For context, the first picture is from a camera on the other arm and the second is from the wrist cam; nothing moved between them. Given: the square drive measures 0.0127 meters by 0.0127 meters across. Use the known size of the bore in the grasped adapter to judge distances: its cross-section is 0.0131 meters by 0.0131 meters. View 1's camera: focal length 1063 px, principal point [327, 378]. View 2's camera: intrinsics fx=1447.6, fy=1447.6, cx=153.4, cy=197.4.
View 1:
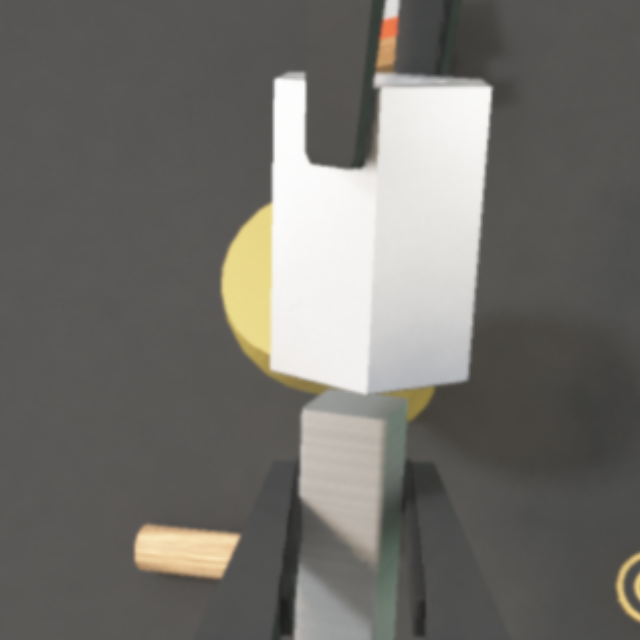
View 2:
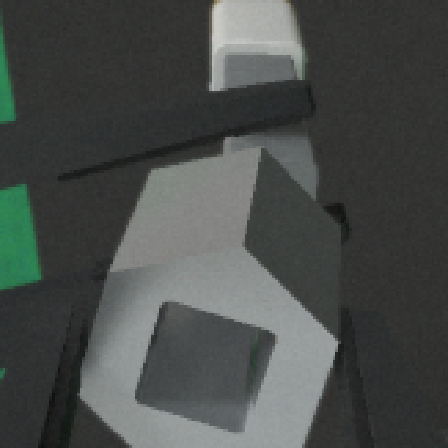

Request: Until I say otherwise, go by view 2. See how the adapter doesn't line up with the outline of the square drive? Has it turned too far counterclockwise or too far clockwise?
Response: clockwise

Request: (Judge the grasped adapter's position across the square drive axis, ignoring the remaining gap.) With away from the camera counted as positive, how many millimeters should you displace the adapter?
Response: -2.9 mm

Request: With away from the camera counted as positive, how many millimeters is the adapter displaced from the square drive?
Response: 2.9 mm

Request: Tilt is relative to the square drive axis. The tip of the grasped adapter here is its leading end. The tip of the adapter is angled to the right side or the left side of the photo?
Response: It is angled to the right side.

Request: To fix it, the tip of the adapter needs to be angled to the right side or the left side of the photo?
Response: It needs to be angled to the left side.

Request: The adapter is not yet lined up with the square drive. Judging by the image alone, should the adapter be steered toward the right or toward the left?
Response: Toward the right

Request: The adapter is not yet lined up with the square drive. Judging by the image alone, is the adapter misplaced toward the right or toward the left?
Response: Toward the left
